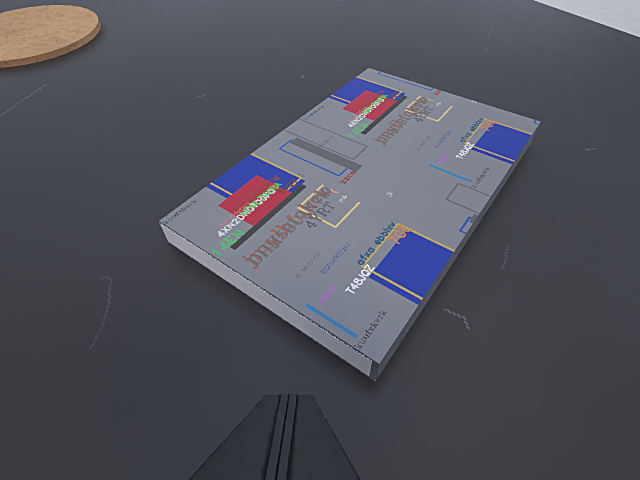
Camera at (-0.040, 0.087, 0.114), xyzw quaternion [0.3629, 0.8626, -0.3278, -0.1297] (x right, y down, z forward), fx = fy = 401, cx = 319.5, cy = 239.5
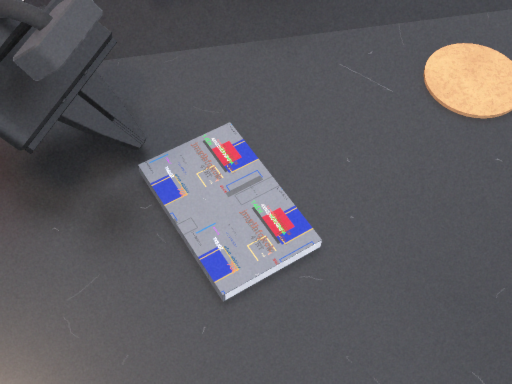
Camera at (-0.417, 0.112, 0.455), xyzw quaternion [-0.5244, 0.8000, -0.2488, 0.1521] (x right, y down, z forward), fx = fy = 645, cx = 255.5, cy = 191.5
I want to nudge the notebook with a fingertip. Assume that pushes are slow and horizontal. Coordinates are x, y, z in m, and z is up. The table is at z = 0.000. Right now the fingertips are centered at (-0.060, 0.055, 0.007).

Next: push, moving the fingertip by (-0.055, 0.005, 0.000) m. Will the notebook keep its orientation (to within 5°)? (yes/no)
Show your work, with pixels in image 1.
The push goes from (289, 404) to (428, 290).
In image 1, it goes mostly right.
The center of mass is at (370, 177).
The push's line passes below the center of mass.
Pushing right, below the center of mass, turns it counterclockwise.
Answer: no
